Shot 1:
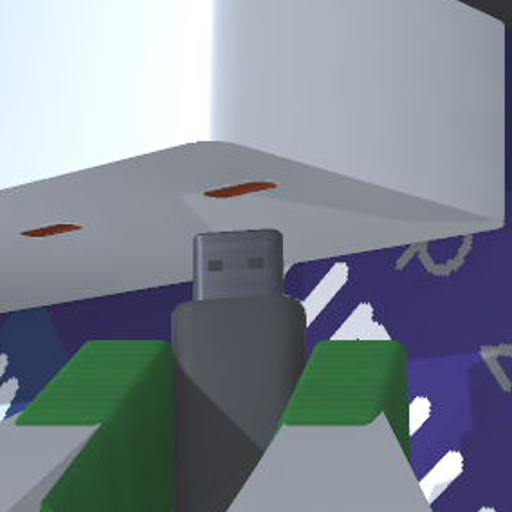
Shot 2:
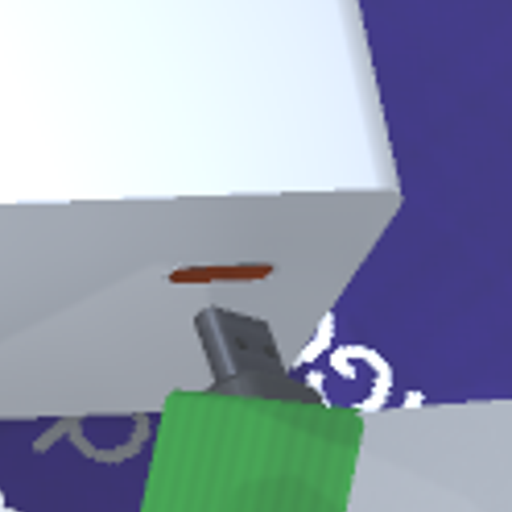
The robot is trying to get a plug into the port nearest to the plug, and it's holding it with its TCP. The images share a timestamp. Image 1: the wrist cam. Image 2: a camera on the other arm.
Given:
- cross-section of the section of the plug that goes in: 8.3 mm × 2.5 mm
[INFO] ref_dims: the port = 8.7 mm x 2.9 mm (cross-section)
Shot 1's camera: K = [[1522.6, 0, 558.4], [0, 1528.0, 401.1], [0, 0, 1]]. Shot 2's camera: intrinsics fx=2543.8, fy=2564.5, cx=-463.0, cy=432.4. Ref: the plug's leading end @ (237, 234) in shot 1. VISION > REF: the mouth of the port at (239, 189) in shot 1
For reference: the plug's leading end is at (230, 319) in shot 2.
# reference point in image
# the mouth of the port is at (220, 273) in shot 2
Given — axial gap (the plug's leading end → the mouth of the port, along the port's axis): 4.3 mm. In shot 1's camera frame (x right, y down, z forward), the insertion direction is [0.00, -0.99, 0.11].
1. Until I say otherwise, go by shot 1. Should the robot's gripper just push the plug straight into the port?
No. Swing the plug's back end 2° left and 8° to the far side, pivoting on its tip. Roll it 36° counterclockwise, as seen from its back end. Then push it straight in.
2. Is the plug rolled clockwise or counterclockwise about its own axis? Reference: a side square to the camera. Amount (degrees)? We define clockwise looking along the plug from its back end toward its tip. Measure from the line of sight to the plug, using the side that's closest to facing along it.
Counterclockwise, 11°
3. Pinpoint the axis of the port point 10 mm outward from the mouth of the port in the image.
(237, 296)
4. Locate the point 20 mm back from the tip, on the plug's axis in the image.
(241, 446)
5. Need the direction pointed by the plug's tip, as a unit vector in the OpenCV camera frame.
[-0.07, -0.97, 0.24]
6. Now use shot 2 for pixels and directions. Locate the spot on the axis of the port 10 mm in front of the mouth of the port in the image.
(241, 385)
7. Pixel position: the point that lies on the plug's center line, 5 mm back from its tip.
(249, 373)
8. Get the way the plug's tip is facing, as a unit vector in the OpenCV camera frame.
[-0.19, -0.87, 0.46]
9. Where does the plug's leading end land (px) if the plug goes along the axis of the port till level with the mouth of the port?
(221, 272)
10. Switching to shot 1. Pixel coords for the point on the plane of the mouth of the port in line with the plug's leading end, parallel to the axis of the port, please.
(238, 189)
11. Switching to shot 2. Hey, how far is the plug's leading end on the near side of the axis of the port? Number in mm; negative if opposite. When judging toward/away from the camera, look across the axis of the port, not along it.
0
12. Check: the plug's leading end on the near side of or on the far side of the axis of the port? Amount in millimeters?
0 mm
